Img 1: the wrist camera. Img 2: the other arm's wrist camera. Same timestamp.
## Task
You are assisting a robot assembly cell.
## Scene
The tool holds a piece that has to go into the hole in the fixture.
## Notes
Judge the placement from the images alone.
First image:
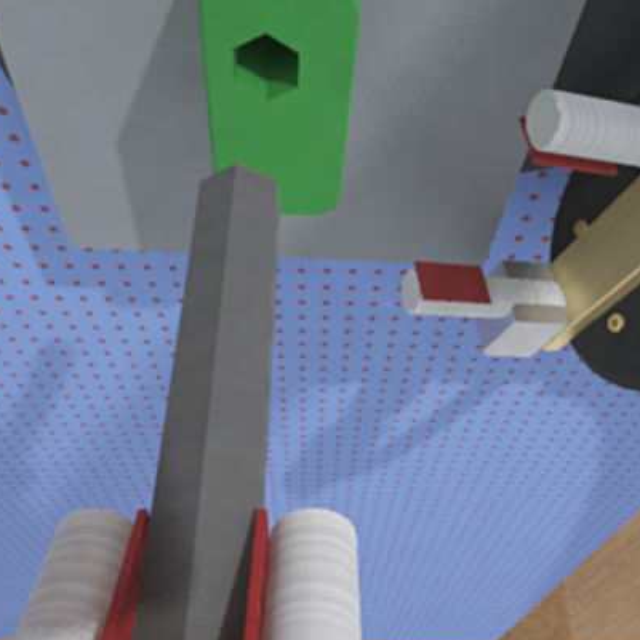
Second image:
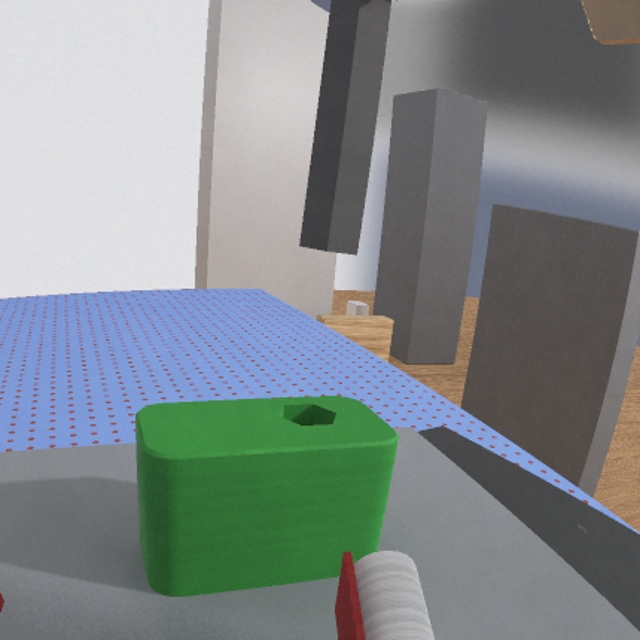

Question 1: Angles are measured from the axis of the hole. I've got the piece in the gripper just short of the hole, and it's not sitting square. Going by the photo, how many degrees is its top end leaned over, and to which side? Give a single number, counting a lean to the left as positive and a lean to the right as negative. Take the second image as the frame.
-3.2°
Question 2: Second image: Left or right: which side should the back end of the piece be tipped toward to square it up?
Left
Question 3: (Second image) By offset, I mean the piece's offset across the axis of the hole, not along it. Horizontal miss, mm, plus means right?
1.3 mm
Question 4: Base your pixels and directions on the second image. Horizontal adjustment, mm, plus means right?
-1.3 mm
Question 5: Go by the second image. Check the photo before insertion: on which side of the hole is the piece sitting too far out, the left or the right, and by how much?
The right, 1.3 mm
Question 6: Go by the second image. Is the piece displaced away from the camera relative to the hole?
Yes
